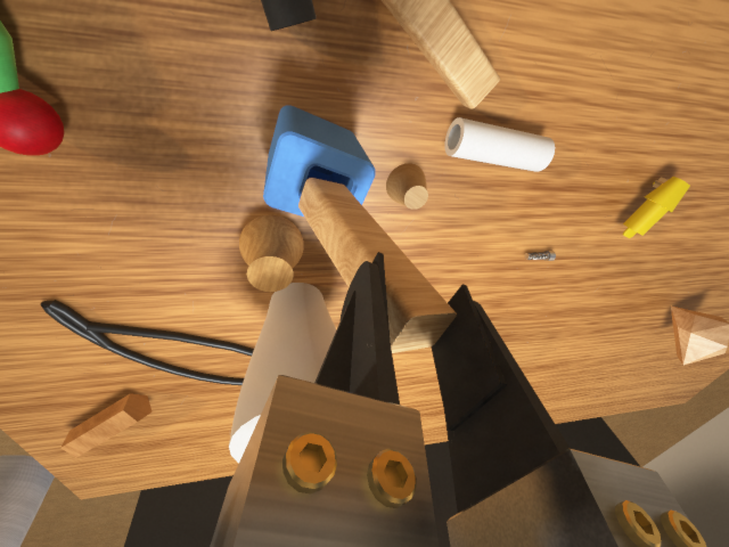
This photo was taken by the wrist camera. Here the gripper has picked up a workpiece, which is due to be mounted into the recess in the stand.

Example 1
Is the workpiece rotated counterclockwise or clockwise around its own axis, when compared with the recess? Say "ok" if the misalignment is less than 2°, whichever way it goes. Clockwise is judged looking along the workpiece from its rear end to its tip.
ok

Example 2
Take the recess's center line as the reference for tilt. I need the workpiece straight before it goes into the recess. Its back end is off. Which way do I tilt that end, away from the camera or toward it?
Toward the camera.

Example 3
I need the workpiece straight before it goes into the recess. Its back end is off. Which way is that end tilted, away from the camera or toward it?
Away from the camera.

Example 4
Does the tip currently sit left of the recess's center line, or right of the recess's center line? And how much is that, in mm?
left, 3 mm

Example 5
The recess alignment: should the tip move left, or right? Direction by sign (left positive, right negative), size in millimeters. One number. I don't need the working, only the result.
-3

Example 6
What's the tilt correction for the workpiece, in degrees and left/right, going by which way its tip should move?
14° right

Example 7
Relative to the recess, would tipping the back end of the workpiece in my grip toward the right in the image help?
No
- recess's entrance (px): [328, 190]
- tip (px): [322, 197]
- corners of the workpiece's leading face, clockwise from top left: [307, 176], [347, 185], [335, 215], [296, 209]
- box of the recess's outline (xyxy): [300, 165, 356, 212]
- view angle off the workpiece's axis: 36°
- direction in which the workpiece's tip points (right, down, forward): [-0.45, -0.64, 0.62]
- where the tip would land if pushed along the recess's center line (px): [321, 191]
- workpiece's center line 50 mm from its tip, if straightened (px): [340, 279]
